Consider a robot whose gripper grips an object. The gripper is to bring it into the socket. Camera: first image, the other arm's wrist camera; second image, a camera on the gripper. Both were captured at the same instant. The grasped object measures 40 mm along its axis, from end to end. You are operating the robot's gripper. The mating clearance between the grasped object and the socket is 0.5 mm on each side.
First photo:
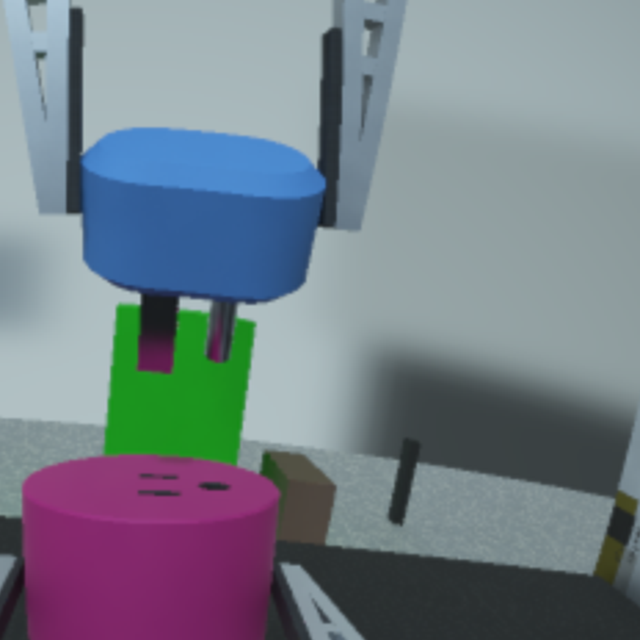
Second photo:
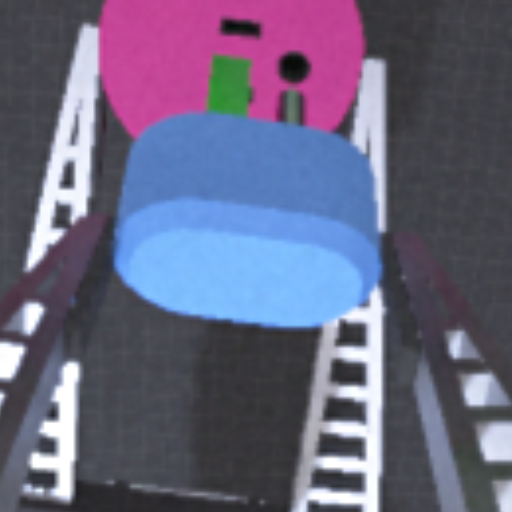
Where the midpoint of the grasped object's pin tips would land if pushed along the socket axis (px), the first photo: (180, 488)
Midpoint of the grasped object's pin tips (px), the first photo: (185, 353)
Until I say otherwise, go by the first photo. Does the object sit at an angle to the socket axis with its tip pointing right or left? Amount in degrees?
Left, 3.5 degrees
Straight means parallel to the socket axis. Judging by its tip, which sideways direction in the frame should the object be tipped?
Right
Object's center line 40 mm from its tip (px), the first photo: (205, 147)
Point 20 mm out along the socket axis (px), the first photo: (188, 383)
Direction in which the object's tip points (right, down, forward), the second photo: [0.05, -0.75, 0.66]
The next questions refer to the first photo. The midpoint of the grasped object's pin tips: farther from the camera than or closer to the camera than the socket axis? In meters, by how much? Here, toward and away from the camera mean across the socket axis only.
Closer, 0.0023 m
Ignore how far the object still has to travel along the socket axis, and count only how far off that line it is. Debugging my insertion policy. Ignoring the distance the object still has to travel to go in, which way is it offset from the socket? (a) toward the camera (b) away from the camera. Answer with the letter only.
a
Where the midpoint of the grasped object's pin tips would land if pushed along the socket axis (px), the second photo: (257, 74)
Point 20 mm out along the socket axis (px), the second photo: (263, 76)
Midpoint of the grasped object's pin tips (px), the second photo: (256, 92)
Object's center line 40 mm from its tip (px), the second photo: (246, 280)
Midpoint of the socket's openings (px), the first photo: (184, 485)
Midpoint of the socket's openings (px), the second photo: (263, 63)
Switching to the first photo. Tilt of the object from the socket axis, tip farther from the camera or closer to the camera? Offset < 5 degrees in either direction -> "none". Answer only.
Farther
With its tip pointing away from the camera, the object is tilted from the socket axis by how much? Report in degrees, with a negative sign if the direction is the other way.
31.7
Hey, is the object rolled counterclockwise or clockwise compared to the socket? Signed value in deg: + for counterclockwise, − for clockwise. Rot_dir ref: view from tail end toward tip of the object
-3.4
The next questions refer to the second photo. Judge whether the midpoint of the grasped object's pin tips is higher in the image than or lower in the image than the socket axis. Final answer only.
Lower
